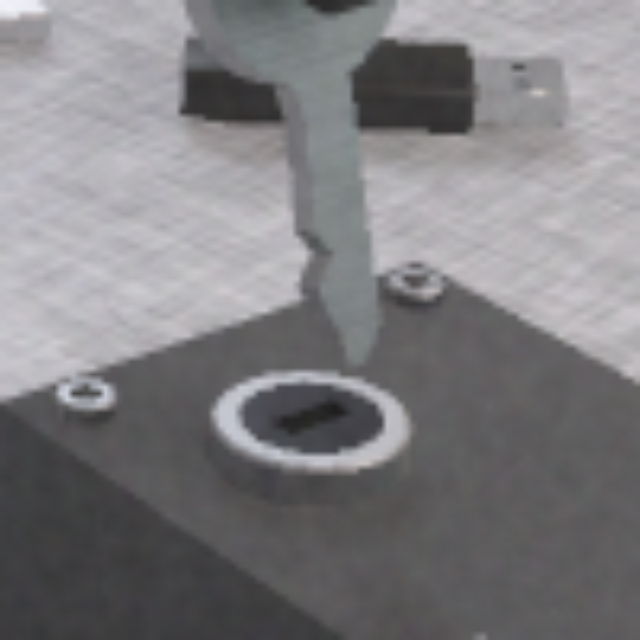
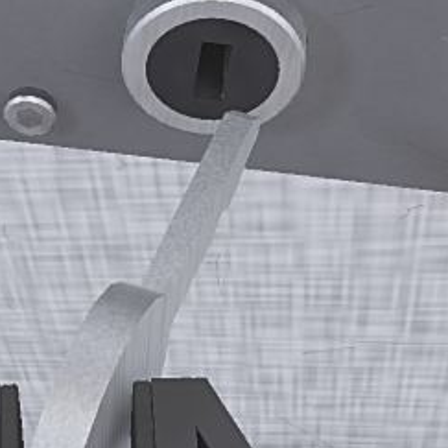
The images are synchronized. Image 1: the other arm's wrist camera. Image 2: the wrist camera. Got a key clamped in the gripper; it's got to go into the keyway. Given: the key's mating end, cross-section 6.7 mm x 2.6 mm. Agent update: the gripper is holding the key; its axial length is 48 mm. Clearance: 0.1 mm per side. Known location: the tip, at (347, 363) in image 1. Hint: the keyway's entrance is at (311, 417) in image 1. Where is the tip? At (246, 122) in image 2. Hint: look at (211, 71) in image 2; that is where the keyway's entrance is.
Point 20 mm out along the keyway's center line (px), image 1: (324, 208)
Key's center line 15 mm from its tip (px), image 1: (324, 192)
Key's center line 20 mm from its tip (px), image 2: (169, 280)
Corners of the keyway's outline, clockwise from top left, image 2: (202, 41), (232, 44), (221, 99), (192, 96)
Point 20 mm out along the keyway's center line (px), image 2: (197, 234)
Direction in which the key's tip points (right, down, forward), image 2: [0.40, -0.79, 0.47]
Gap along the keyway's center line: 6.6 mm
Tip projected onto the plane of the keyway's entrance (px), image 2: (249, 71)
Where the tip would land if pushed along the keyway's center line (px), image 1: (342, 432)
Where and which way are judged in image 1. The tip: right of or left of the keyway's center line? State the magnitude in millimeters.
2.7 mm right
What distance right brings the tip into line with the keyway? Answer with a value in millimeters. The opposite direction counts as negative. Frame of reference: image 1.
-2.7
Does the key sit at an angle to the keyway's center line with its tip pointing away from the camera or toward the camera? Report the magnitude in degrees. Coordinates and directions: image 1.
12° toward
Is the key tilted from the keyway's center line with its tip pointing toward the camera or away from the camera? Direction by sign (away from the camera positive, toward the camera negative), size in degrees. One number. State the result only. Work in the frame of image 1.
-12
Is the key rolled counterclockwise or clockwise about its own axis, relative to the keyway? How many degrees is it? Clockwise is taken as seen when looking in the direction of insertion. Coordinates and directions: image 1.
4° counterclockwise
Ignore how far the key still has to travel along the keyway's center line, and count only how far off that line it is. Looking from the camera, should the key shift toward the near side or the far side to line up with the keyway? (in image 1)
Far side
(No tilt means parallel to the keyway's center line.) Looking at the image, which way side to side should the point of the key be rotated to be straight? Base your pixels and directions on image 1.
Left
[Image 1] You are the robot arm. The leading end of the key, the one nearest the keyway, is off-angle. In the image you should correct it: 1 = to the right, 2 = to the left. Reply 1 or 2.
2
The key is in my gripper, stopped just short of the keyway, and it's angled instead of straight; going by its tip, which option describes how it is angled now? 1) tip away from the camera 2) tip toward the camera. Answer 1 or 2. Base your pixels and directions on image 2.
1
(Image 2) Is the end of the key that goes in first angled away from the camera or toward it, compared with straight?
away
